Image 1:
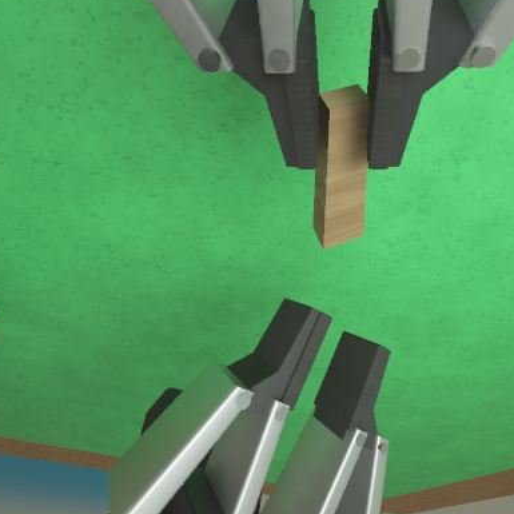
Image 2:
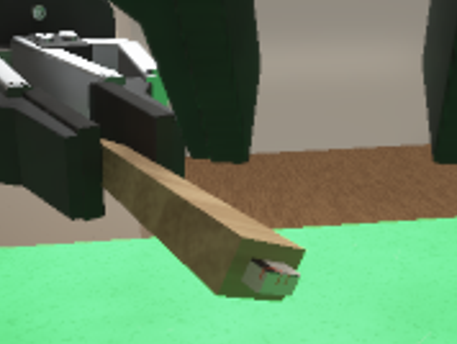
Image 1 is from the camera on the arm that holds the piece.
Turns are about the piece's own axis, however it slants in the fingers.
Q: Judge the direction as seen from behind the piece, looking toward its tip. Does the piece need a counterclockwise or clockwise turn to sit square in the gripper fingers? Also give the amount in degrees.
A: clockwise, 24°

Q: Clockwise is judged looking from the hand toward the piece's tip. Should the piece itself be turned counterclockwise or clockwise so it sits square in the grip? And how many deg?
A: clockwise, 24°

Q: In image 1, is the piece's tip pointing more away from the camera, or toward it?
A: away
